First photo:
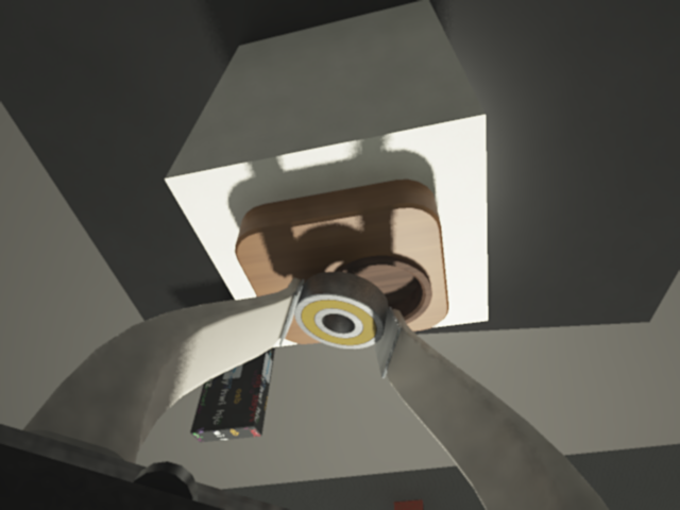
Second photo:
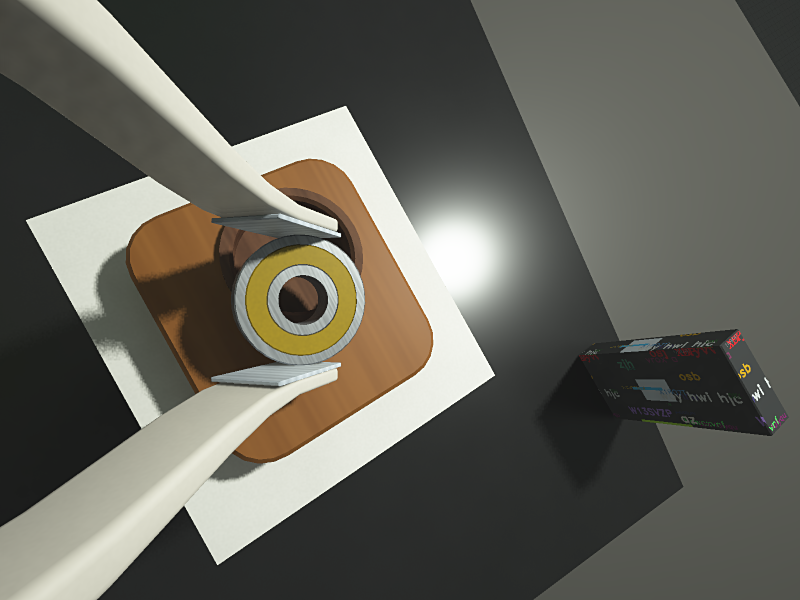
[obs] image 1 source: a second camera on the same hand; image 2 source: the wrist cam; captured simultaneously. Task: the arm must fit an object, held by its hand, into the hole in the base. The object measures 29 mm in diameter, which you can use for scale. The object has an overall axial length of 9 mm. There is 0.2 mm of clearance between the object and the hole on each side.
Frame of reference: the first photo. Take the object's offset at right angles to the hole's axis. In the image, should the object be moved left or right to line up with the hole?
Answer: Right
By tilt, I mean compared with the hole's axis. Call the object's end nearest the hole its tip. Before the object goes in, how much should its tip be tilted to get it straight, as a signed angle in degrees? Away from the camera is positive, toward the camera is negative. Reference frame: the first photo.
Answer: +4°
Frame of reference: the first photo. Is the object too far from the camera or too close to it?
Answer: Too close to the camera, by 4.0 mm.
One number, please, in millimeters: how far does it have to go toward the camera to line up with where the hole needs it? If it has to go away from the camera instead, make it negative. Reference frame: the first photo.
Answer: -4.0 mm
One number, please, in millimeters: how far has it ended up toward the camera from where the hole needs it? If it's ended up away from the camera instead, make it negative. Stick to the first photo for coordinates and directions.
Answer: +4.0 mm
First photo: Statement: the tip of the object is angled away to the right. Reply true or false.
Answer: true
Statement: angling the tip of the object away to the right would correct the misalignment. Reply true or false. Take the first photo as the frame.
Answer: false
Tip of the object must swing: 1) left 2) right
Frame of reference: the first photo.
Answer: 1
